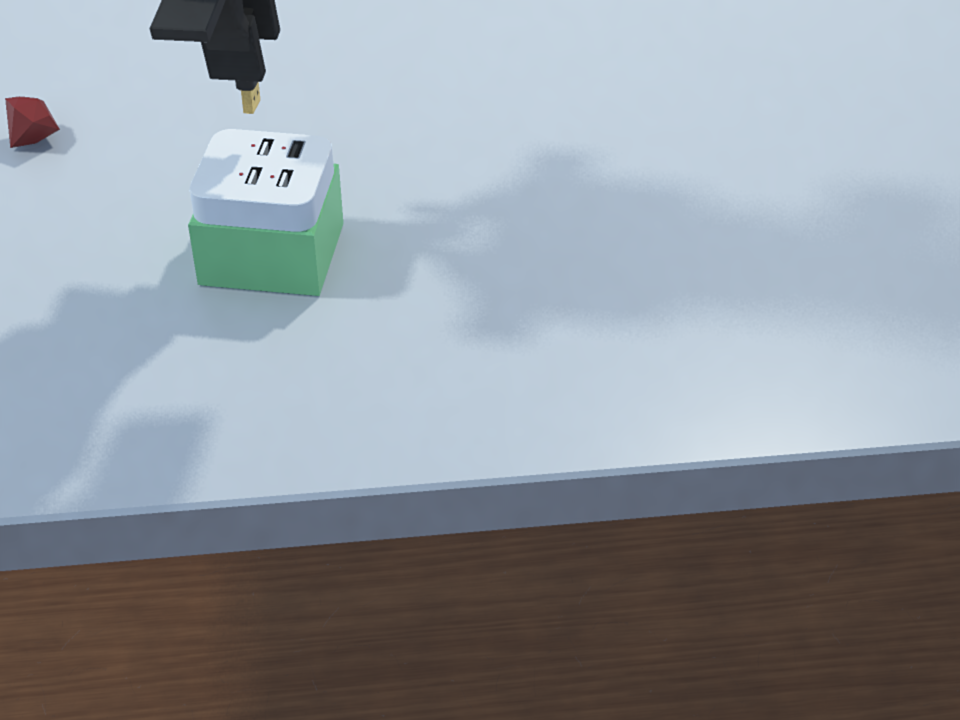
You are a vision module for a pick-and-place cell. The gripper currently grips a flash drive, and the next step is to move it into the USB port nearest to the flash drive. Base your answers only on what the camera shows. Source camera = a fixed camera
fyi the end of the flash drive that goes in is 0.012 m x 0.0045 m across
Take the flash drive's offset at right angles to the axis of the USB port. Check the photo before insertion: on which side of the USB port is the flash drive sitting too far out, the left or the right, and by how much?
The left, 3.7 mm
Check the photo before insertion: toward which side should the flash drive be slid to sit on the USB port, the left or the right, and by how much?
The right, 3.7 mm
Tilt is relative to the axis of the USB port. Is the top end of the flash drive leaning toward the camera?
No
